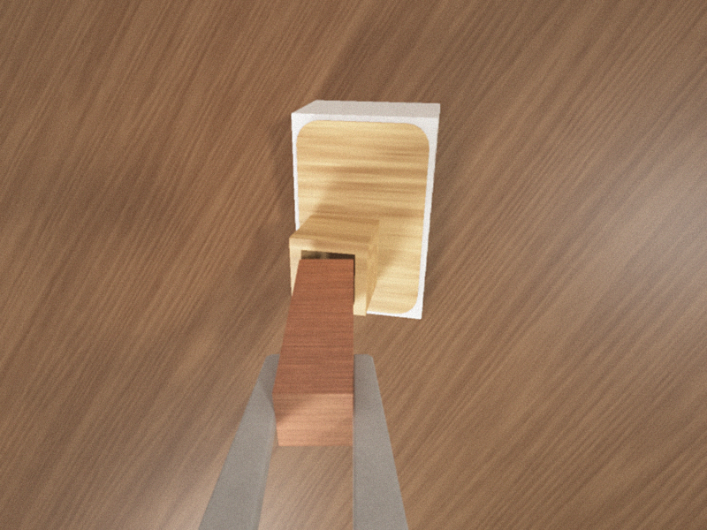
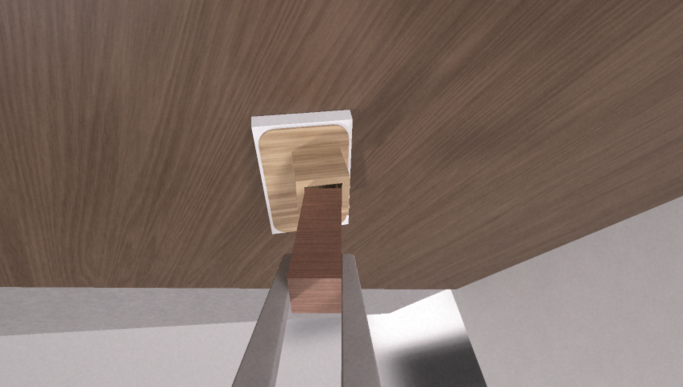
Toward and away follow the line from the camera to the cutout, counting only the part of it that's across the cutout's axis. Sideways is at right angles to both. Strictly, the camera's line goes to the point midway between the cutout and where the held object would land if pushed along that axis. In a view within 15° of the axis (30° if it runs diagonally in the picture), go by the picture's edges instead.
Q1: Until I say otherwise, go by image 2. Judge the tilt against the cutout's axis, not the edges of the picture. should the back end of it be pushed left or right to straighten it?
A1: right
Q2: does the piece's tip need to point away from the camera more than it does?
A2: no
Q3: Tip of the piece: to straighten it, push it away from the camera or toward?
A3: Toward
